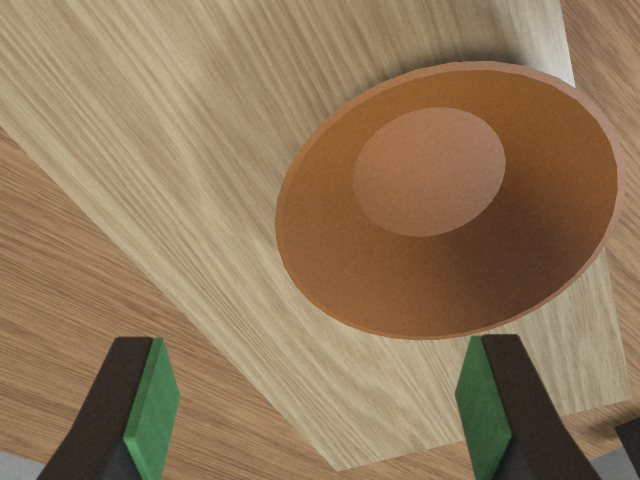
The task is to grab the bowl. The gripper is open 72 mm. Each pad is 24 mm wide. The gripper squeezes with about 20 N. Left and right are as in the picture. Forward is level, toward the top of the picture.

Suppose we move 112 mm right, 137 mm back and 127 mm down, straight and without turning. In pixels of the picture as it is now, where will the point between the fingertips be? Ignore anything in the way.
(499, 333)

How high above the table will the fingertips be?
43 mm

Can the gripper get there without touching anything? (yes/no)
no

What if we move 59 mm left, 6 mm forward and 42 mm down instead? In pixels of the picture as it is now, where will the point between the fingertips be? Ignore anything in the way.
(124, 243)

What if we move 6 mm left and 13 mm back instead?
(296, 397)

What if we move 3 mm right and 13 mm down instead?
(328, 327)

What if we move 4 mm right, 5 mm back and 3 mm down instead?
(333, 370)
